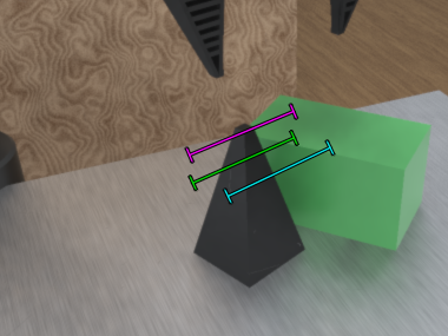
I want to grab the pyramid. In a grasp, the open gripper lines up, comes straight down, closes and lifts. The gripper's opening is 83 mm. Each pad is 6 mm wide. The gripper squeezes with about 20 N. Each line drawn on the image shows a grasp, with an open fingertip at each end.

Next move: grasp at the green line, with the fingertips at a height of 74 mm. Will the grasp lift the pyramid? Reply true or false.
true
